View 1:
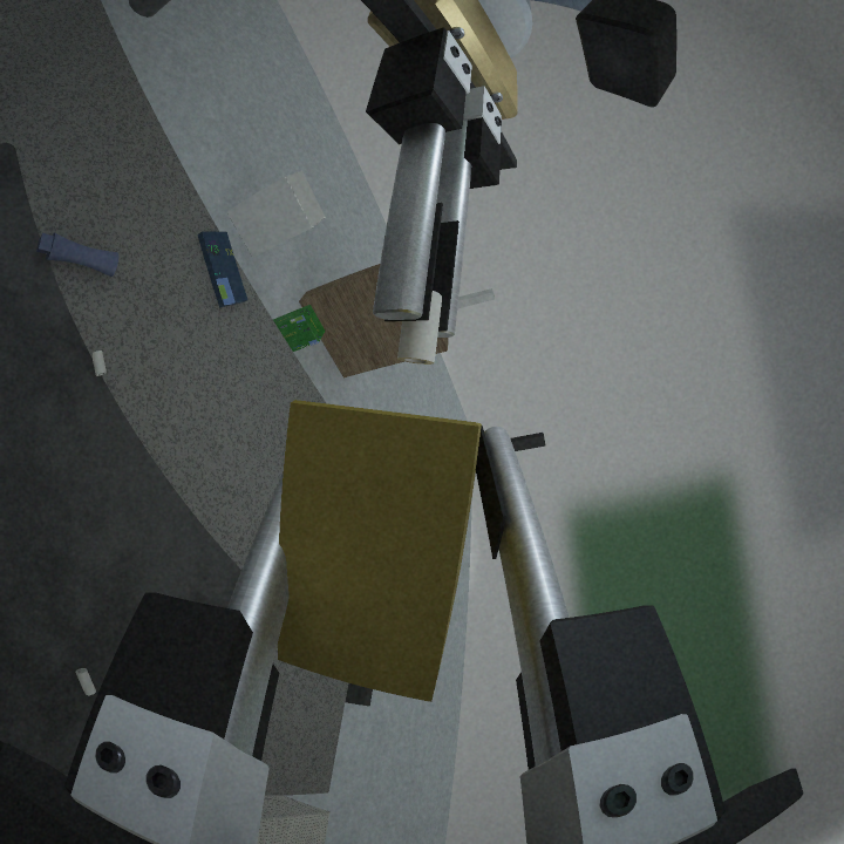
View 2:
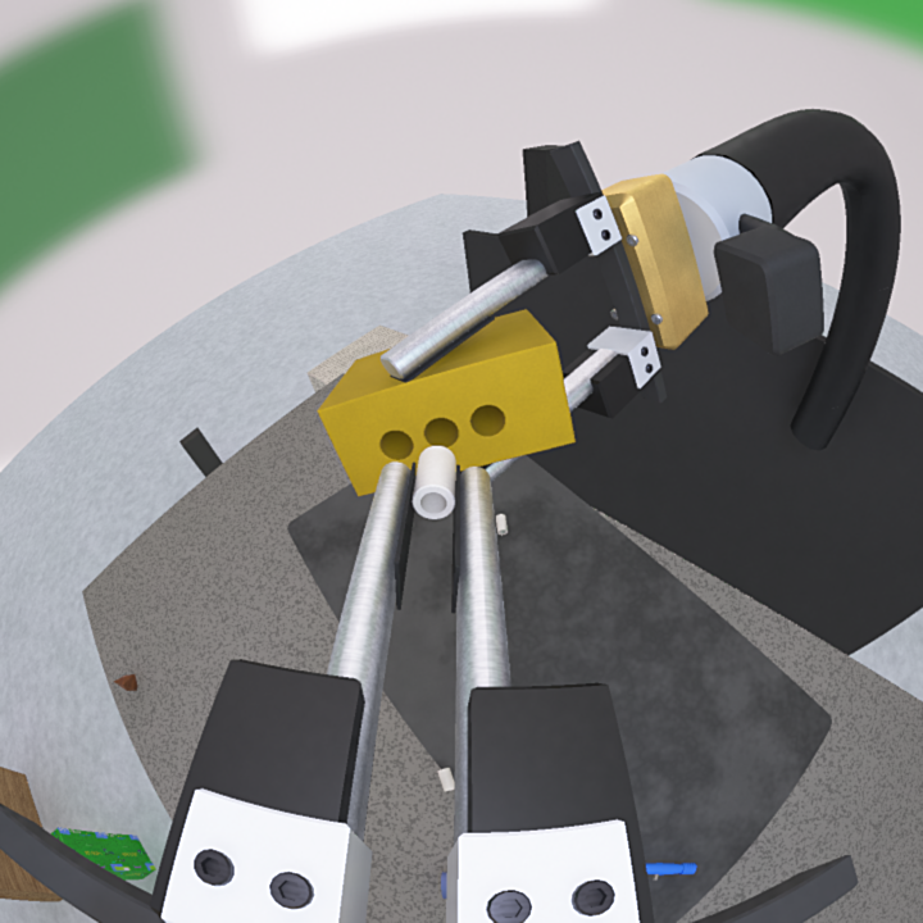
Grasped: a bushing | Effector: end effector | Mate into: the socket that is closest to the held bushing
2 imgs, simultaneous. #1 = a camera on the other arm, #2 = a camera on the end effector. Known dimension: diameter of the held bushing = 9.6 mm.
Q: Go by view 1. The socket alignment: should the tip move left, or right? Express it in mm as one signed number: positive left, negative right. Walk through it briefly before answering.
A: Tip at [415, 361], socket at [412, 414]
Gap along the axis ≈ 13.9 mm
Pushed straight in, it lands at [409, 414]
Its miss has a component of 3.3 px left
Scale that way ≈ 3.92 px/mm
Offset = 3.3 / 3.92 = 0.8 mm
Final answer: -0.8
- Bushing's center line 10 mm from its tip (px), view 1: [420, 323]
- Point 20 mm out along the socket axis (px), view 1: [422, 337]
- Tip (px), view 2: [437, 462]
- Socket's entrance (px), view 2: [441, 433]
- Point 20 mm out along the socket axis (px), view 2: [438, 470]
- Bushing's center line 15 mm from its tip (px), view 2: [434, 495]
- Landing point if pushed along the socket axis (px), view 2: [439, 437]
